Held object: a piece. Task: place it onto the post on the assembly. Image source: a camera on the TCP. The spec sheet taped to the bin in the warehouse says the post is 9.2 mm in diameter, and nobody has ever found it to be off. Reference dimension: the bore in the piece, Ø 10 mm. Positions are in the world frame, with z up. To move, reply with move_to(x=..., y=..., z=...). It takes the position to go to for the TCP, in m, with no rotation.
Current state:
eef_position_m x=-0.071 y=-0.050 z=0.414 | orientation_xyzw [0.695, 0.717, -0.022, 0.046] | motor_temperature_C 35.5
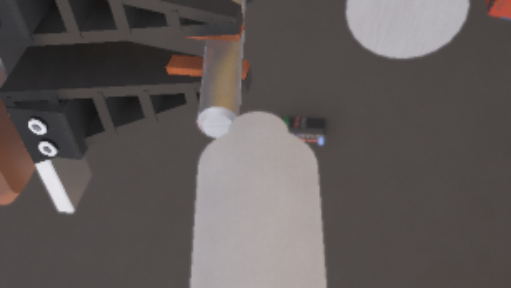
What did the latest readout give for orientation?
[0.695, 0.717, -0.022, 0.046]

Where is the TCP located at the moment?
x=-0.071 y=-0.050 z=0.414
